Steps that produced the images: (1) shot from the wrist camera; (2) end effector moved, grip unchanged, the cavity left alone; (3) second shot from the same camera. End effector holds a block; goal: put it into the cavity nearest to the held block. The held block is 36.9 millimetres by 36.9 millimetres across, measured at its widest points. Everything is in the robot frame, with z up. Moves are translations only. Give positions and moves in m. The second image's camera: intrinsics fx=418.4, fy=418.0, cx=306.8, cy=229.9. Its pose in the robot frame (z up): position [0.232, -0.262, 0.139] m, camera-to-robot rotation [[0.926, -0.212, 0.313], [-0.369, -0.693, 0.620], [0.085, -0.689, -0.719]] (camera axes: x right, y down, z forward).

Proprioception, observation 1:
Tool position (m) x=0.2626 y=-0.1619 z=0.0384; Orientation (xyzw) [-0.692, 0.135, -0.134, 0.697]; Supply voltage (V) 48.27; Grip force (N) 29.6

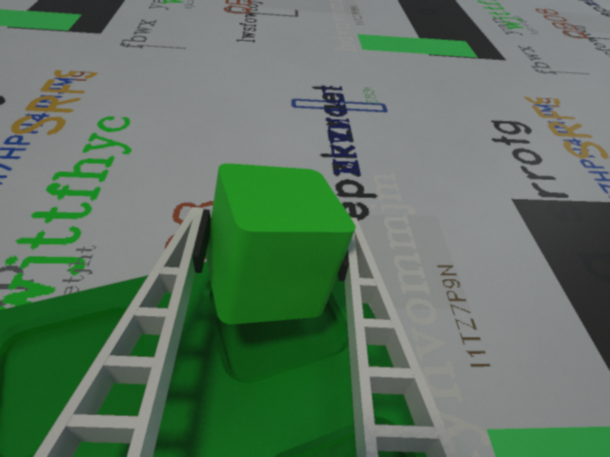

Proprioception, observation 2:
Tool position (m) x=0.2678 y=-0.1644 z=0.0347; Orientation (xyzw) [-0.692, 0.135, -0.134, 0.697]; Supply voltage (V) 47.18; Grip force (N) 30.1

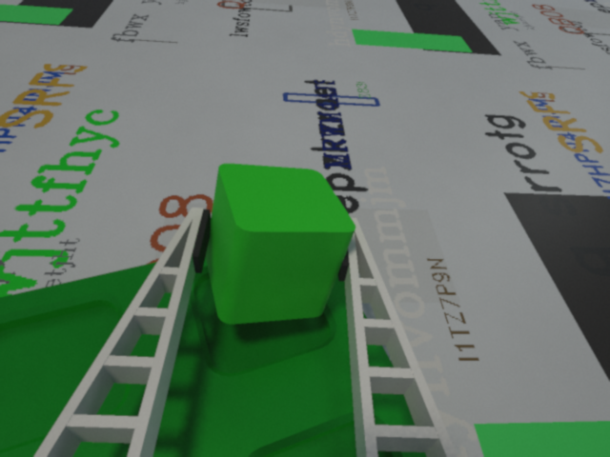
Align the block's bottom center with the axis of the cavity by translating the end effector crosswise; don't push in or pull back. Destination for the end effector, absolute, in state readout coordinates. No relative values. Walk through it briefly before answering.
Now at x=0.2678 y=-0.1644 z=0.0347
Move by x=-0.0019 y=-0.0035 z=0.0000
x: 0.2678 - 0.0019 = 0.2659
y: -0.1644 - 0.0035 = -0.1679
z: 0.0347 + 0.0000 = 0.0347
Final answer: x=0.2659 y=-0.1679 z=0.0347
